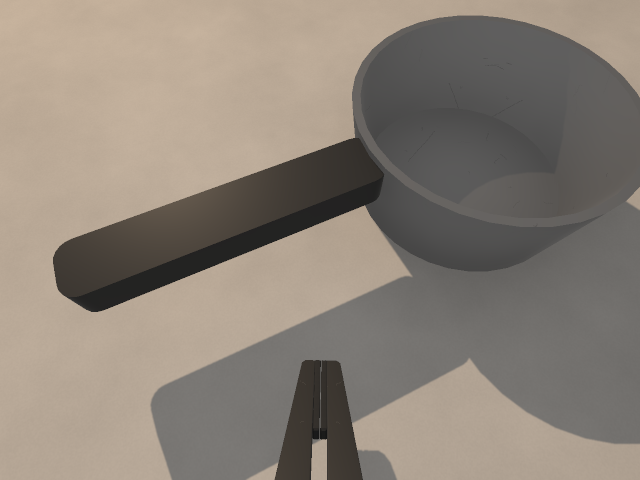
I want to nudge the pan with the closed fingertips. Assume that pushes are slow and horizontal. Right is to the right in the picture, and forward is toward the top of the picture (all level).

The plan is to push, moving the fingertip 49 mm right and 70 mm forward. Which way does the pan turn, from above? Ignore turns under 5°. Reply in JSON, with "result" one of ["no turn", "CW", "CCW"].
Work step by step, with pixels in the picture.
The push goes from [321, 364] to [434, 196].
In the picture, it goes mostly up.
The center of mass is at [454, 160].
The push's line passes through the center of mass.
Pushing up, through the center of mass, slides it with almost no turn.
Answer: {"result": "no turn"}

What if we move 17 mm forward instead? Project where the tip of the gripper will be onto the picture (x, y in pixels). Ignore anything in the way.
[321, 316]

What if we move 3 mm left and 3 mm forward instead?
[311, 354]
